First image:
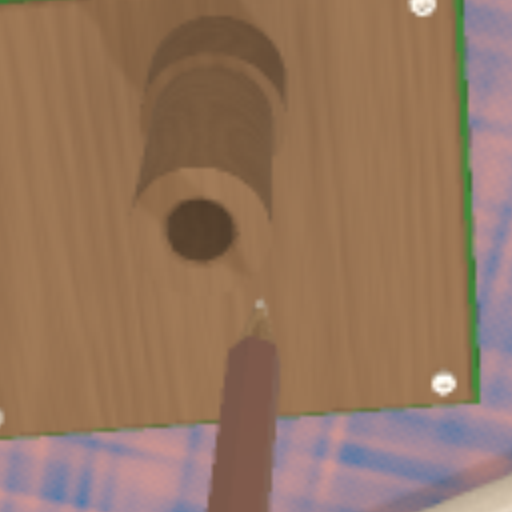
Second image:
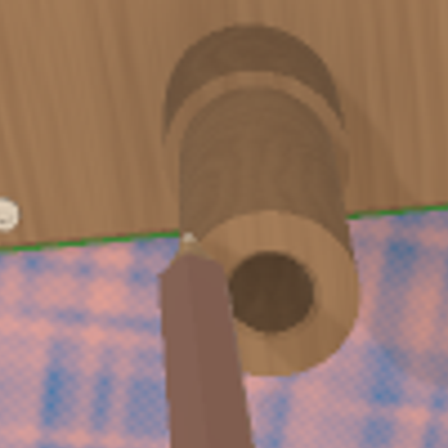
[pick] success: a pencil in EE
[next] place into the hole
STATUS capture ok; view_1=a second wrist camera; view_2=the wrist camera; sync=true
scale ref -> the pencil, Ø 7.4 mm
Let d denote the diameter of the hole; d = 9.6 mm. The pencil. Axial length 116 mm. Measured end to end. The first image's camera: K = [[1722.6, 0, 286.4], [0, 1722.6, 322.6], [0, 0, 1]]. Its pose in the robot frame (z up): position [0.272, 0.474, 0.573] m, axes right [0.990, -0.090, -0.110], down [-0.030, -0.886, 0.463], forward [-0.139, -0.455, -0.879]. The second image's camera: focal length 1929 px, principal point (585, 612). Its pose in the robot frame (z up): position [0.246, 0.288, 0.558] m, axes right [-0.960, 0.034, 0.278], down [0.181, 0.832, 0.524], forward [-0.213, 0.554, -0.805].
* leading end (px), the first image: (260, 301)
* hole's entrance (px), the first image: (199, 232)
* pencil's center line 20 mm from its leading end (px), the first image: (252, 377)
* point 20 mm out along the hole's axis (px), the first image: (192, 296)
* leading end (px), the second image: (188, 237)
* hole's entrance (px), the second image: (271, 296)
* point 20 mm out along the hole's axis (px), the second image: (278, 375)
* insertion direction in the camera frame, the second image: [-0.17, -0.54, 0.82]
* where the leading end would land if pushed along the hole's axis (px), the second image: (188, 223)
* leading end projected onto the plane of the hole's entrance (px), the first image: (261, 288)
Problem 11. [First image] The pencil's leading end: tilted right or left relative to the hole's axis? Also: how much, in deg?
2° right
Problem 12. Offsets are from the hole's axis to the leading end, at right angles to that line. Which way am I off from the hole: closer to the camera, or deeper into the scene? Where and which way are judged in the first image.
Deeper into the scene.
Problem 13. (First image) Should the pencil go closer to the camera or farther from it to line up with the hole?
Closer
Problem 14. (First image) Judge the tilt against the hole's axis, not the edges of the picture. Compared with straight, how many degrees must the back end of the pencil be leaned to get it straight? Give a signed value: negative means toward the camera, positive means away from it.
-3°
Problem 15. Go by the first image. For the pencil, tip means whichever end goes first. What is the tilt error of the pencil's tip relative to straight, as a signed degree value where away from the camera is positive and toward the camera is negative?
-3°
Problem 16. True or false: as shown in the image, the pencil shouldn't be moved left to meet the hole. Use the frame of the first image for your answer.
False
